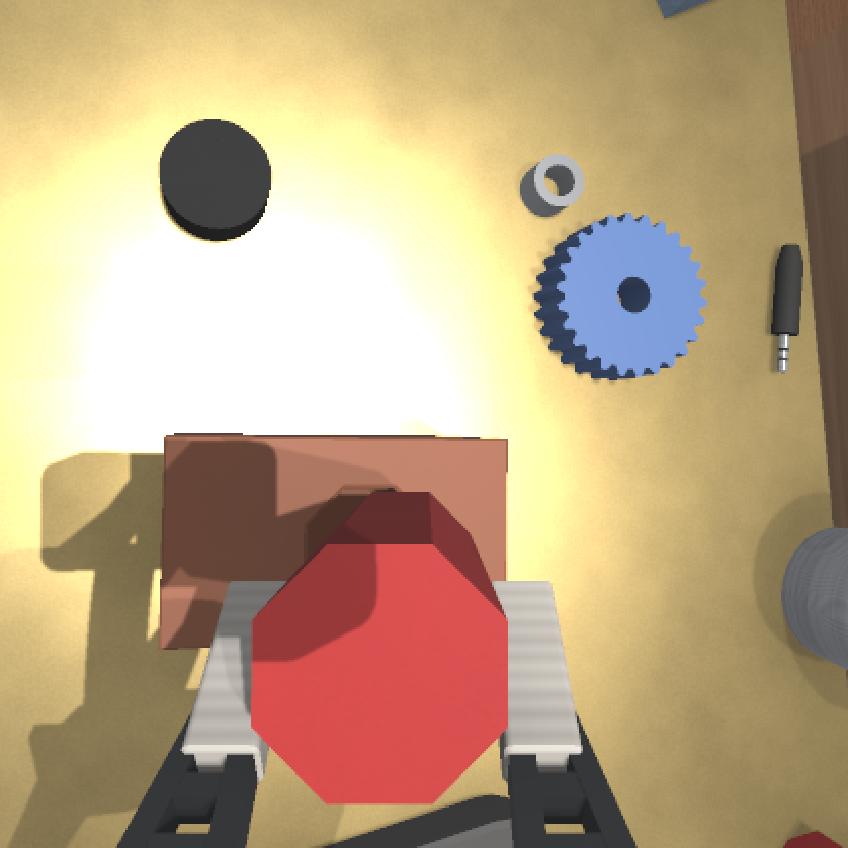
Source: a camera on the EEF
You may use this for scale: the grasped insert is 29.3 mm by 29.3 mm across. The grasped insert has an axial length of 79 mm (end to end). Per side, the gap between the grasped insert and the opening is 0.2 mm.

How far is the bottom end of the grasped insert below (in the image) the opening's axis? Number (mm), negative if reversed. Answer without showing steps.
-1.7
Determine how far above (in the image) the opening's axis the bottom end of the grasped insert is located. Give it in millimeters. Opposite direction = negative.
1.7
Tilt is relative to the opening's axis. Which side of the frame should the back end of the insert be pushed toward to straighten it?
Right
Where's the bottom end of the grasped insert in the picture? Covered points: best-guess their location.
(400, 562)
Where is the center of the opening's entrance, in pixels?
(368, 549)
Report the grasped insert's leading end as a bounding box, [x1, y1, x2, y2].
[330, 491, 470, 632]
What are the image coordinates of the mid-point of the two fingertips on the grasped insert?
(390, 595)
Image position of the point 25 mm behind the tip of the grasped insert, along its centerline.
(396, 584)
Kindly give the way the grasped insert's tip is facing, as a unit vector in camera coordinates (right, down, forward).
[0.00, 0.05, 1.00]
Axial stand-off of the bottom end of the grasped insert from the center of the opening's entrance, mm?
Unclear from nearly end-on: probably 18 to 39 mm. A side view would settle it.
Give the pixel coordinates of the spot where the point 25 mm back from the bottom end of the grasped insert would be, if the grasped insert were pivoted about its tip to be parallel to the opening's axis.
(430, 584)
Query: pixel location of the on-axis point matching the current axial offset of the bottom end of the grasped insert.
(393, 570)
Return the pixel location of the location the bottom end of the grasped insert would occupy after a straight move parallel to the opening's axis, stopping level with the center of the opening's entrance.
(374, 542)
